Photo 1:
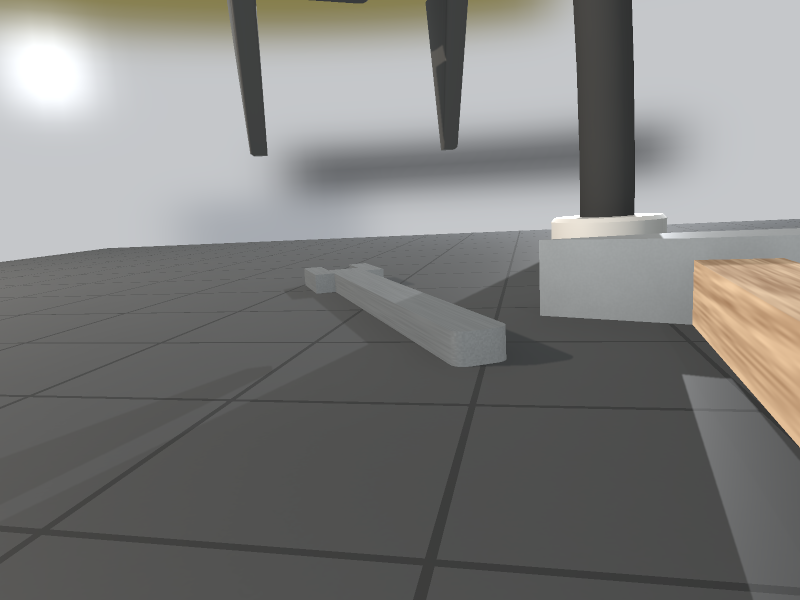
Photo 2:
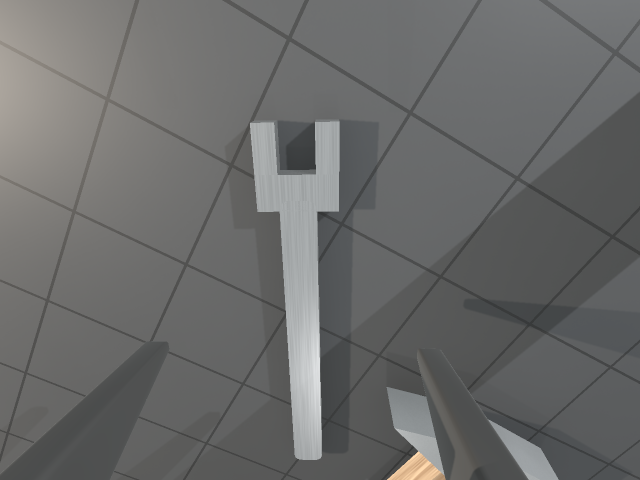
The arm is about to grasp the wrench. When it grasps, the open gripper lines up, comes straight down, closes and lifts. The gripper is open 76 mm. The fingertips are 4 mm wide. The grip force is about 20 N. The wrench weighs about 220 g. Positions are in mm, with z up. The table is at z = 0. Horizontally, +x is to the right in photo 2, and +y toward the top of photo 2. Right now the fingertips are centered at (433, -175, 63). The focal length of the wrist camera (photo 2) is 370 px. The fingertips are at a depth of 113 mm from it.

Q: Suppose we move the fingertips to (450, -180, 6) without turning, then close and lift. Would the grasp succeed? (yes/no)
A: yes

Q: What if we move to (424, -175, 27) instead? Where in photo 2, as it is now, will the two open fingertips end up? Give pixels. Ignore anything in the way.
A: (182, 287) and (374, 291)
